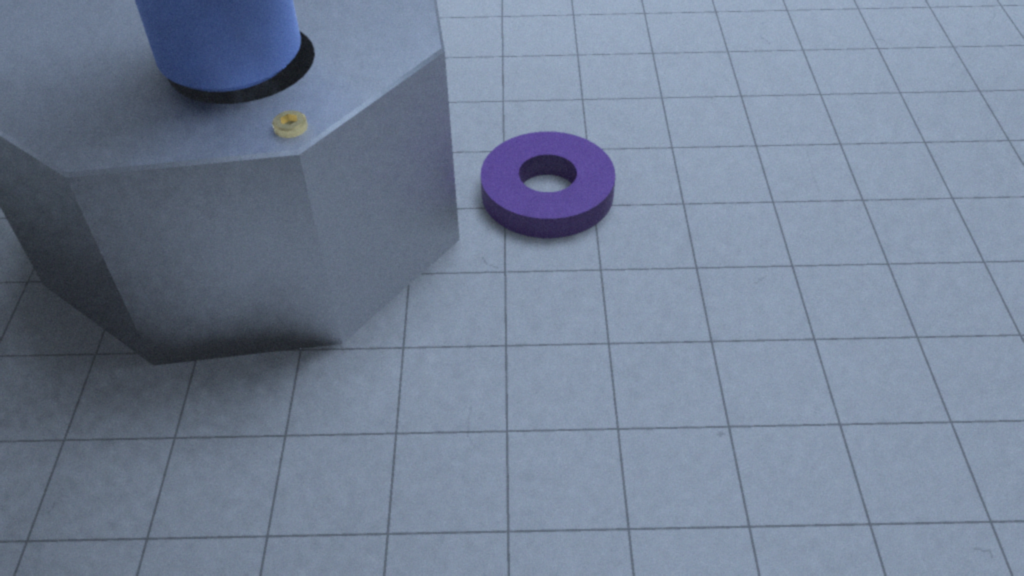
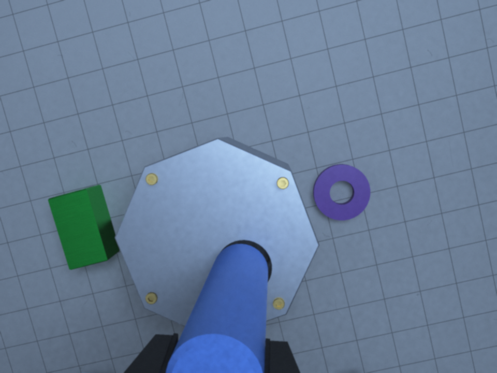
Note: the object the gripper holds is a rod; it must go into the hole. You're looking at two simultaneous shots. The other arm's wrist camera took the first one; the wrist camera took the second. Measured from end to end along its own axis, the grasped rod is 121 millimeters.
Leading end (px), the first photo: [231, 55]
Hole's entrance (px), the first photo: [241, 60]
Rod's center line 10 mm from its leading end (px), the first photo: [219, 12]
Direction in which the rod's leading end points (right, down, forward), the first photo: [0.02, 0.68, 0.73]
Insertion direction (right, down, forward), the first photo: [0.02, 0.68, 0.73]
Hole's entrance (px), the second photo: [243, 267]
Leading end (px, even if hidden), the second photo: [240, 269]
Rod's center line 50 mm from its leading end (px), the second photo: [233, 301]
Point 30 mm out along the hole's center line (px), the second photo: [240, 284]
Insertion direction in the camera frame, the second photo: [0.05, -0.11, 0.99]
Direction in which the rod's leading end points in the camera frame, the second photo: [0.05, -0.11, 0.99]
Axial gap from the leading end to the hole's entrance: 1 mm
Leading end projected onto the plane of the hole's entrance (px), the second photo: [240, 269]
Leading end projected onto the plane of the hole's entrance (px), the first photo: [232, 61]

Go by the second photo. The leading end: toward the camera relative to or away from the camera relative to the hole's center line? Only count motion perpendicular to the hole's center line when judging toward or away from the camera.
Away

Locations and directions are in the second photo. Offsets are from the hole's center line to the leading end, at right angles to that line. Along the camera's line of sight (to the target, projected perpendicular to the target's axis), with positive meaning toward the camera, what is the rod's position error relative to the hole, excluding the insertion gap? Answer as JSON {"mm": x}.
{"mm": -1}

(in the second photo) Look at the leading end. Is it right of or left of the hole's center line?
Left

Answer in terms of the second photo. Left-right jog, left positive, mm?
-1 mm
